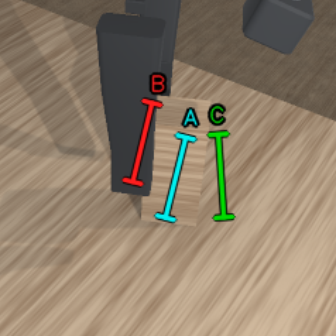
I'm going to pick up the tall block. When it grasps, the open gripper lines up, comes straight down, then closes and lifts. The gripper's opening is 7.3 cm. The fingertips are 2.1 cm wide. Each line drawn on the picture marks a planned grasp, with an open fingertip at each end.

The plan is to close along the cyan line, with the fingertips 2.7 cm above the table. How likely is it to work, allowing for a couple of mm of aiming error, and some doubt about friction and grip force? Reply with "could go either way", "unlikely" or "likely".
likely
